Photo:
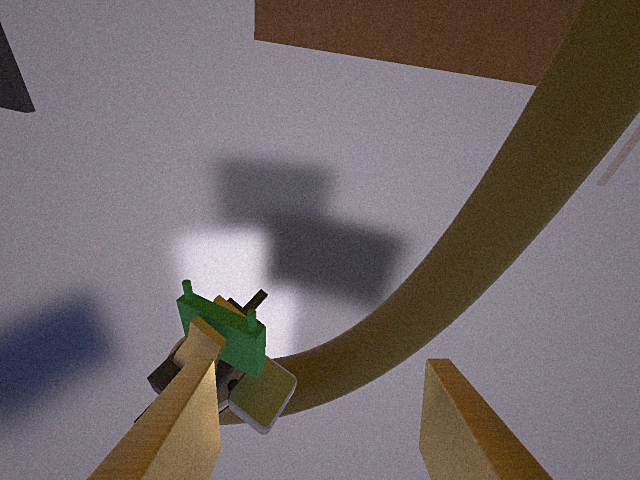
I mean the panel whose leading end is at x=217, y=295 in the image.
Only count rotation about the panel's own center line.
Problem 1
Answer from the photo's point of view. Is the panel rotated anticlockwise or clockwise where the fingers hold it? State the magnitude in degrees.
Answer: Anticlockwise, 6°
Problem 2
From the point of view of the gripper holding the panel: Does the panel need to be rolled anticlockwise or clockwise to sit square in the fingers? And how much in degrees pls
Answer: Anticlockwise, 6°
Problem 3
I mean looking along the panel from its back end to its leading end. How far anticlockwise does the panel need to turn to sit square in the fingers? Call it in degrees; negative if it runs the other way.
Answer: 6
